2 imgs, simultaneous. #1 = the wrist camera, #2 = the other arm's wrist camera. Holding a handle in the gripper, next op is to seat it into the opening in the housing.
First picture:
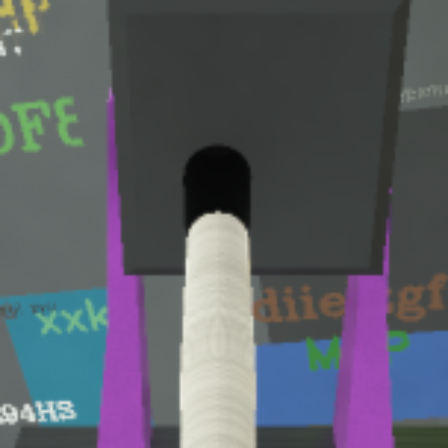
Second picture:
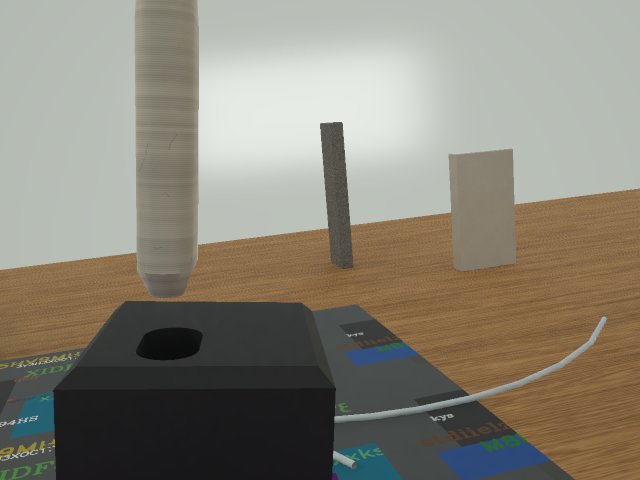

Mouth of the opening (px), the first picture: (217, 200)
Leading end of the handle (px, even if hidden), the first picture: (218, 250)
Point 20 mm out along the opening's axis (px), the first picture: (217, 269)
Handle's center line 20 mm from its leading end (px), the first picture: (218, 329)
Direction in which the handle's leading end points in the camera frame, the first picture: [0.00, -0.60, 0.80]
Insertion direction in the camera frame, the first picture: [0.00, -0.60, 0.80]
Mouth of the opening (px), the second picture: (170, 342)
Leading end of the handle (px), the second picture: (168, 290)
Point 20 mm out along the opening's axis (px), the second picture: (170, 211)
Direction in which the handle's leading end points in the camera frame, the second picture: [-0.04, 0.99, 0.16]
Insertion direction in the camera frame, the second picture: [-0.04, 0.99, 0.16]
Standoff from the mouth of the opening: 8.9 mm
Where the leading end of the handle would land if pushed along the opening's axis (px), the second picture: (168, 349)
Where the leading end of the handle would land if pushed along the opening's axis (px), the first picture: (218, 220)

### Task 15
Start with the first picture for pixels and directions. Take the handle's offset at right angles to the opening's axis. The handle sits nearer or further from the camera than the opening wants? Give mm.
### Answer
Further, 3.0 mm.

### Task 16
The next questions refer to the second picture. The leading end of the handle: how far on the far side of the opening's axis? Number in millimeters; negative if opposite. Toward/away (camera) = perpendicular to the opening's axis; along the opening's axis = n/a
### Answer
-3.0
